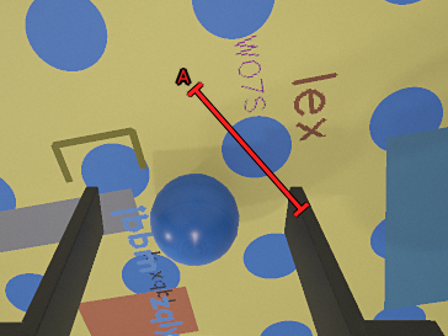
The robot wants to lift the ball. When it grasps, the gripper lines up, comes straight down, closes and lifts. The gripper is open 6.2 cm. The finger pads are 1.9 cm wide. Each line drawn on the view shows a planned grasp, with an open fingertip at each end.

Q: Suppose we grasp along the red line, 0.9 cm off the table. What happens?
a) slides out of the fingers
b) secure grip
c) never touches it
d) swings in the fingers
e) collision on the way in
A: c
